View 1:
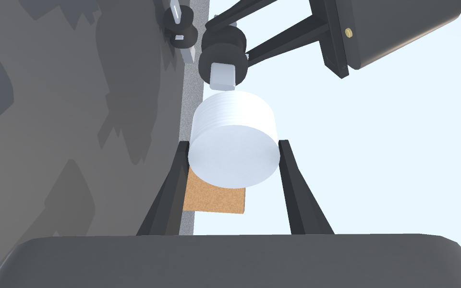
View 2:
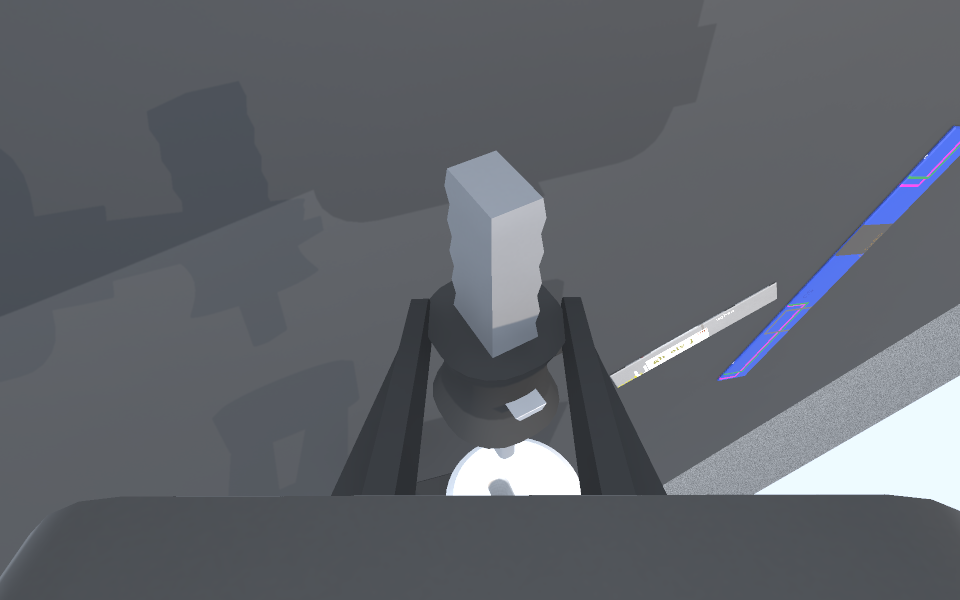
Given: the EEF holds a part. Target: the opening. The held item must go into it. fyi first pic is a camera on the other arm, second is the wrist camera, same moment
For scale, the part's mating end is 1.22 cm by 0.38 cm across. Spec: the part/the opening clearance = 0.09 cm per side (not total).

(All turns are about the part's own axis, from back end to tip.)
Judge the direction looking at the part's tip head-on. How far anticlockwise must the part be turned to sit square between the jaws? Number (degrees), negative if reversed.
30

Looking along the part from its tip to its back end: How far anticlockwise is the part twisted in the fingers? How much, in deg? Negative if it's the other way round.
-30

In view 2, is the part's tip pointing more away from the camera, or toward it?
away
